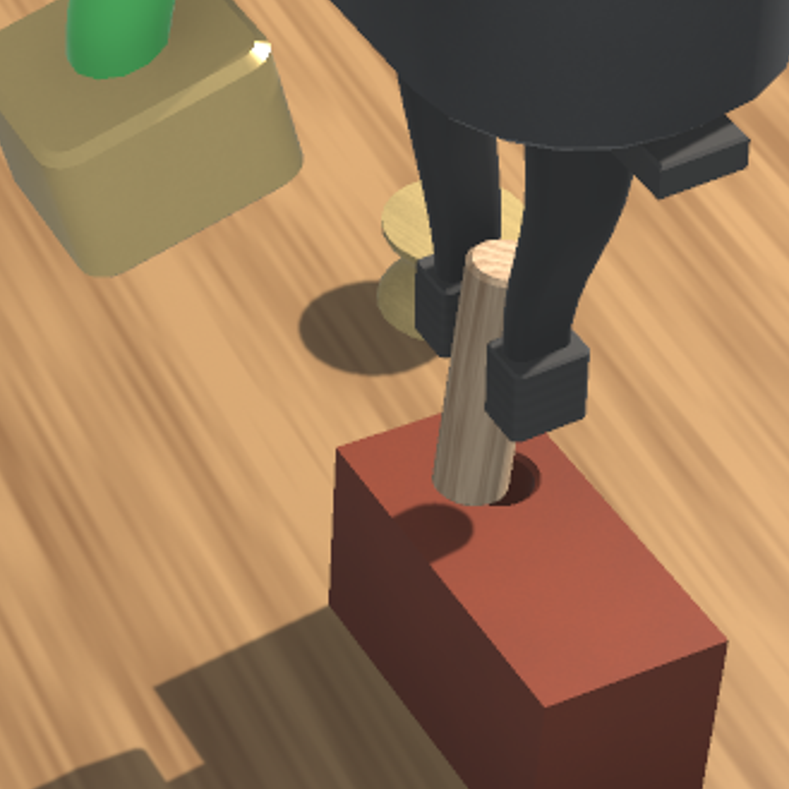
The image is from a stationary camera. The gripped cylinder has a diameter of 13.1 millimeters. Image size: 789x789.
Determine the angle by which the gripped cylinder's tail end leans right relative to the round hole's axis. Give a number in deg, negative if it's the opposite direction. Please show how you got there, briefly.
Lower end at [469, 485]
30 mm back along its center line: [492, 344]
If it were straight, that would be at [481, 348]
The difference has a component of 10.7 px right
At about 6.11 px/mm, that's 10.7 / 6.11 = 1.8 mm
Its tail end leans asin(1.8 / 30) = 3° that way, so its lower end points left
Answer: 3
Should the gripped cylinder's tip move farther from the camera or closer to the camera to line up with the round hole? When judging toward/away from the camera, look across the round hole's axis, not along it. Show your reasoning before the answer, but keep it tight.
Lower end at [469, 485], round hole at [496, 476]
Gap along the axis ≈ 6.4 mm
Pushed straight in, it lands at [467, 512]
Its miss has a component of 38.7 px closer to the camera
Scale that way ≈ 3.83 px/mm
Offset = 38.7 / 3.83 = 10.1 mm
Answer: Farther
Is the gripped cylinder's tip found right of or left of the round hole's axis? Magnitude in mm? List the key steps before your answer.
Lower end at [469, 485], round hole at [496, 476]
Gap along the axis ≈ 6.4 mm
Pushed straight in, it lands at [467, 512]
Its miss has a component of 26.5 px left
Scale that way ≈ 5.79 px/mm
Offset = 26.5 / 5.79 = 4.6 mm
Answer: Left, 4.6 mm
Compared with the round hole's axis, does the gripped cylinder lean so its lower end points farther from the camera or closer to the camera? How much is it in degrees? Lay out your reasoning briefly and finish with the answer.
If it were straight, the gripped cylinder would be seen about 48° from end-on
It's seen about 51° from end-on
Its tail end leans 51 - 48 = 3° farther from the camera, so its lower end points closer to the camera
Answer: Closer, 3°
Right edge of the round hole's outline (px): [535, 479]
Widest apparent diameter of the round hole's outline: 77 px
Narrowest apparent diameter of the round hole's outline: 50 px
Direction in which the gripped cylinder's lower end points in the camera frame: [-0.05, 0.73, 0.68]
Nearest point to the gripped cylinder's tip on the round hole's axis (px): [499, 448]
